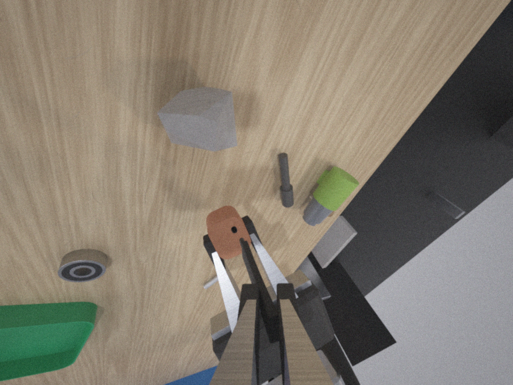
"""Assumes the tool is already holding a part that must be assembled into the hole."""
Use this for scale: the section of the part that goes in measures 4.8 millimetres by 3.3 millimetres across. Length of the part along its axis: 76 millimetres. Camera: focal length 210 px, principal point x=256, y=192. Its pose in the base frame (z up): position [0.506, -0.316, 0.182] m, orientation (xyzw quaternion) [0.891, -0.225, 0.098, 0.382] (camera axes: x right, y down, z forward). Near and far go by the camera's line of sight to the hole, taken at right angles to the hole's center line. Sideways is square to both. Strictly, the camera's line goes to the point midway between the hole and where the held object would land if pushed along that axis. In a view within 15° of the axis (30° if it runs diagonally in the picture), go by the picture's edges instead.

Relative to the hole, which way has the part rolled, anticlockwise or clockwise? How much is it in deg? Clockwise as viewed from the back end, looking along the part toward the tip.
Hard to tell from this view: probably between 46° clockwise and 6° clockwise. A closer look or another angle would help.
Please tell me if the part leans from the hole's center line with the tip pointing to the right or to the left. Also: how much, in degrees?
Right, 3°
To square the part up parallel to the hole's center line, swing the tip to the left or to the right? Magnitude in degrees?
Left, 3°
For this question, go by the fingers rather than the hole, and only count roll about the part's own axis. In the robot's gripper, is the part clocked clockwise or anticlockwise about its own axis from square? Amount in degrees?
Can't tell exactly from this view: probably between 21° clockwise and 19° anticlockwise. I'd look again from closer, or from another side.
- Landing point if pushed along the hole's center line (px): x=238, y=234
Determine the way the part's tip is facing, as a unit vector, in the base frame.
[-0.09, -0.48, -0.87]
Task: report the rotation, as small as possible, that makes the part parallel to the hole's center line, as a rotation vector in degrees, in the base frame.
[0, 2, -1]
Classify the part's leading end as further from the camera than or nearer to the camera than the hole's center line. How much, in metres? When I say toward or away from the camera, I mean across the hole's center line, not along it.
Further, 0.0054 m
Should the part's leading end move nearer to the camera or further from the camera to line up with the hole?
Nearer
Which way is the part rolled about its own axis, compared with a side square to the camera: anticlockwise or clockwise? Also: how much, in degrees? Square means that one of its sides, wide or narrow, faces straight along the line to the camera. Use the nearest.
Hard to tell from this view: somewhere between 33° clockwise and 7° anticlockwise. I'd look again from closer, or from another side.
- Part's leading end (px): x=241, y=240
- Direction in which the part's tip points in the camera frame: [-0.23, -0.22, 0.95]
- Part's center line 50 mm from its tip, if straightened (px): x=262, y=283
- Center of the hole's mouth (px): x=234, y=229
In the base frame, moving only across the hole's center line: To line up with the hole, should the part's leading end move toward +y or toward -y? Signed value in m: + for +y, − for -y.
0.0049
